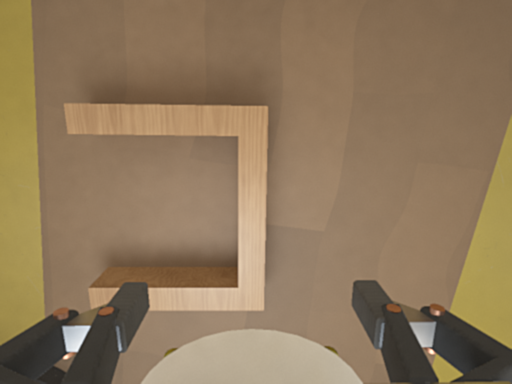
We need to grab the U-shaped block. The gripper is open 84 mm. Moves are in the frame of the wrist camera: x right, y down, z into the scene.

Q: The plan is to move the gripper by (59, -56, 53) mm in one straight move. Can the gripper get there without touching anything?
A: Yes.

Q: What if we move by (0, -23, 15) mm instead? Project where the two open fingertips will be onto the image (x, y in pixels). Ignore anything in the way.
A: (160, 235) and (341, 233)

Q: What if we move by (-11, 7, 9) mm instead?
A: (131, 303) and (320, 301)
